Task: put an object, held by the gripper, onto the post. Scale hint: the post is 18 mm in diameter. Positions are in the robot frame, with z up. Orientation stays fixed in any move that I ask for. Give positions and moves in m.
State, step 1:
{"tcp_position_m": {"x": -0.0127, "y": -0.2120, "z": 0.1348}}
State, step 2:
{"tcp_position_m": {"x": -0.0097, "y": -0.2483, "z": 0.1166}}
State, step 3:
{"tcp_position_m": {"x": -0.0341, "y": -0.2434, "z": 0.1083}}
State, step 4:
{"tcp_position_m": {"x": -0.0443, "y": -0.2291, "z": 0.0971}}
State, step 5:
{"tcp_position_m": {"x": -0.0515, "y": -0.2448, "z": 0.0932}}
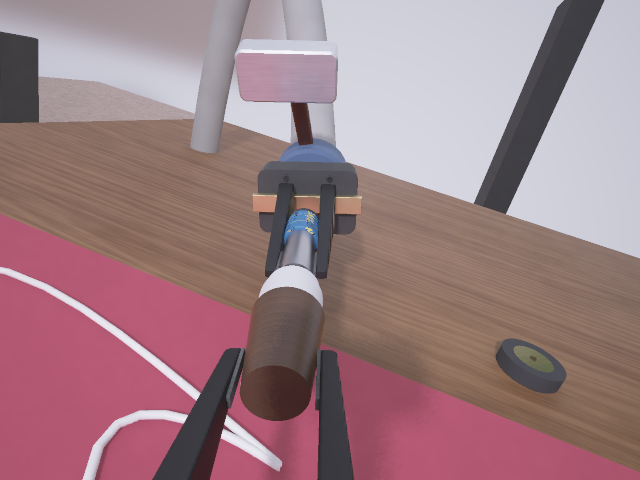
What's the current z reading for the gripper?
0.0932

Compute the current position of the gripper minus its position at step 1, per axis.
{"x": -0.0388, "y": -0.0328, "z": -0.0416}
